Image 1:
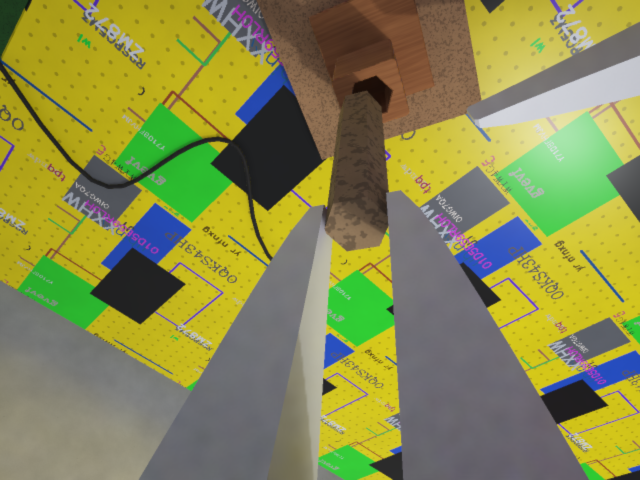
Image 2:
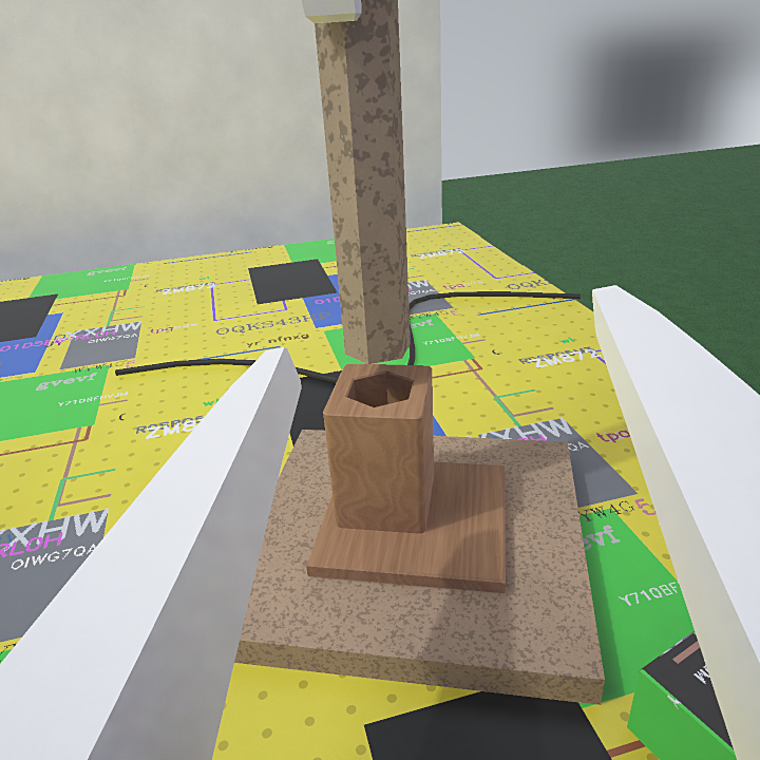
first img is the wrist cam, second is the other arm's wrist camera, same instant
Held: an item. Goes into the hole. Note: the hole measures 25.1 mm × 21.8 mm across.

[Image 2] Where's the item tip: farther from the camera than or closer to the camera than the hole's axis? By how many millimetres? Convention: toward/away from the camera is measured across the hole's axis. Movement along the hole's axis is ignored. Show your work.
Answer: Image 2: tip at (377, 348), hole at (380, 388)
Image 1: tip at (359, 111), hole at (370, 97)
Let g be the gap along the axis, d the offset away from image 2's camera, and s the offset to the right in image 2
s ≈ 0.0 mm
In image 2 it looks 14.0 mm out along the axis: 0.87 g + 0.49 d = 14.0
In image 1 it looks -6.4 mm across the axis (right is positive): -0.89 d - 0.45 s = -6.4
Solving: g = 12.0 mm, d = 7.2 mm
=> farther, 7.2 mm
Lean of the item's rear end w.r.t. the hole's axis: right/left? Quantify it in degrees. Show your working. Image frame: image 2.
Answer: Tip at (377, 348)
50 mm back along its center line: (368, 207)
If it were straight, that would be at (368, 207)
The difference has a component of 0.0 px left
At about 3.15 px/mm, that's 0.0 / 3.15 = 0.0 mm
Its rear end leans asin(0.0 / 50) = 0° that way
=> 0°
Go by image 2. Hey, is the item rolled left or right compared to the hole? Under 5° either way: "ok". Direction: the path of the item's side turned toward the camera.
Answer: left
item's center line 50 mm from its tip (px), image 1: (358, 149)
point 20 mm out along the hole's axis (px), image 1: (371, 110)
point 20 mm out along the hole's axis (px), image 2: (377, 337)
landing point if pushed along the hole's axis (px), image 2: (379, 378)
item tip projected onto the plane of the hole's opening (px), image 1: (360, 104)
